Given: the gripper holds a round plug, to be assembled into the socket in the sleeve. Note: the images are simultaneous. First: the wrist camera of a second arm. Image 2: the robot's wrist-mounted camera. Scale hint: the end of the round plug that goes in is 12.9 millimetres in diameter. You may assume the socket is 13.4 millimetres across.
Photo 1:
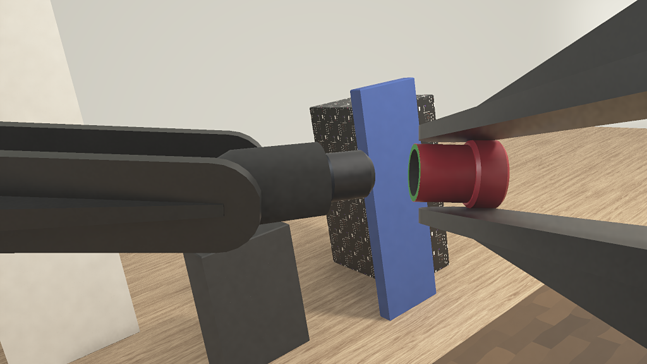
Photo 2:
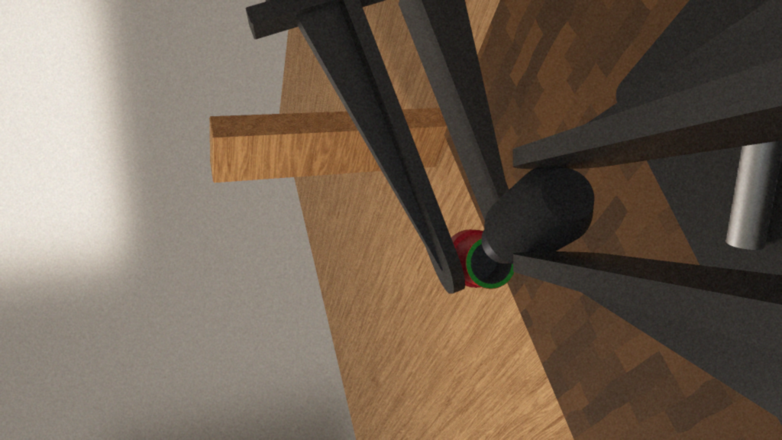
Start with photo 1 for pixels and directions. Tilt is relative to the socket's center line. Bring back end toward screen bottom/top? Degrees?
Toward screen top, 7°
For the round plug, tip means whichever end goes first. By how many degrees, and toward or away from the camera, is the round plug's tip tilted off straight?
16 degrees, away from the camera.
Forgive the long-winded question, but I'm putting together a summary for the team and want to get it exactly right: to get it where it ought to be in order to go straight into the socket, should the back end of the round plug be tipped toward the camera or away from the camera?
Away
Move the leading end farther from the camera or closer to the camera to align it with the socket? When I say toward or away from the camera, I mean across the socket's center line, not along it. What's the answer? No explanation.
farther
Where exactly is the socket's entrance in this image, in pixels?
(413, 172)
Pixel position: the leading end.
(368, 173)
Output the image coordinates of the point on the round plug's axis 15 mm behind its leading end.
(315, 179)
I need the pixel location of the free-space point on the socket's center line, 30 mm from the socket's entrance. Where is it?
(308, 170)
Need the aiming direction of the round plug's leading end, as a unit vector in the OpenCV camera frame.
[0.95, -0.11, 0.31]
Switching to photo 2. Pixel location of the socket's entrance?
(491, 262)
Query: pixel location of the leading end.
(500, 243)
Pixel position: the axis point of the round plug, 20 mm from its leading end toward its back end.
(527, 223)
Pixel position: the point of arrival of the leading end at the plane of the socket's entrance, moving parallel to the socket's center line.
(485, 241)
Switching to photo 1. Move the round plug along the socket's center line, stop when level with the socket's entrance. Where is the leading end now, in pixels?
(419, 174)
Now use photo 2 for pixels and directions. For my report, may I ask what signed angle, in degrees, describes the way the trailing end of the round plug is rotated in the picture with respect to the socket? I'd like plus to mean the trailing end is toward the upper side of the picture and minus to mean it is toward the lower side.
+17°
